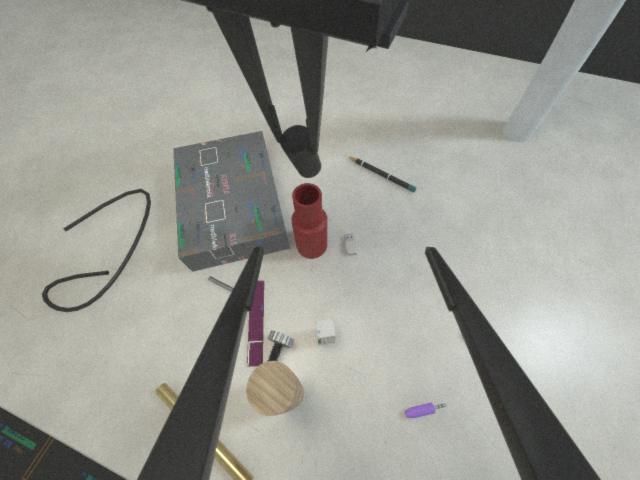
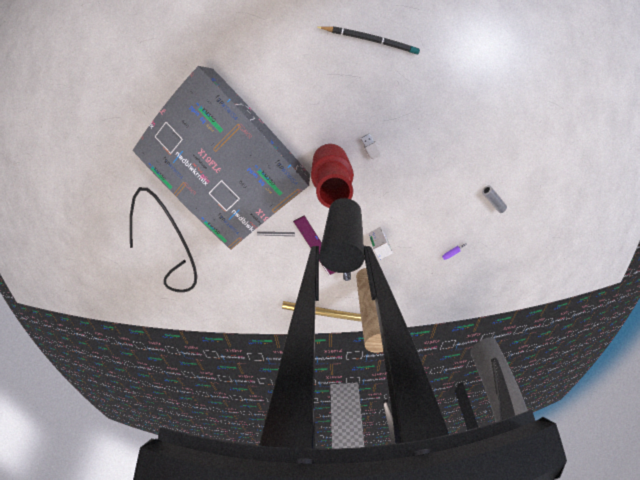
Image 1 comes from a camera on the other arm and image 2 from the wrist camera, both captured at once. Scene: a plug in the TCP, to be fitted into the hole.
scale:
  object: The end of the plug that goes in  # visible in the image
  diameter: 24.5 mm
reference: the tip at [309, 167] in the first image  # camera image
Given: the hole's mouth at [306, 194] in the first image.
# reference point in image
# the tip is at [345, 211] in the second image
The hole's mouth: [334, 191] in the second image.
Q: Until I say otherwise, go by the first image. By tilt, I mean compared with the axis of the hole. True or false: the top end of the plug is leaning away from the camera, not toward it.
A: False
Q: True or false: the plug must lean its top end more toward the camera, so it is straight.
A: False
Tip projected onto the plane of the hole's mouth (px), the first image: [311, 195]
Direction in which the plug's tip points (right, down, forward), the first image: [0.23, 0.30, 0.93]
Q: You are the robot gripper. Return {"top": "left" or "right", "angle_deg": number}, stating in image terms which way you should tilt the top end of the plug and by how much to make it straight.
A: {"top": "right", "angle_deg": 13}
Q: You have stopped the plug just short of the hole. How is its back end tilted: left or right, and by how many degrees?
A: Left, 13°
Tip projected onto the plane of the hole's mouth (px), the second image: [340, 190]
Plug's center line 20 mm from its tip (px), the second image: [343, 231]
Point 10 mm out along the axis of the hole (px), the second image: [335, 196]
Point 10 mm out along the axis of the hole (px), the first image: [306, 189]
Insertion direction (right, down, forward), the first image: [0.02, 0.47, 0.88]
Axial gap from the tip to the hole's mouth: 44 mm
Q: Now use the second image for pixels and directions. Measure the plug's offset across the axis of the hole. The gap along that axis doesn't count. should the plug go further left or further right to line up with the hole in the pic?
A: further left
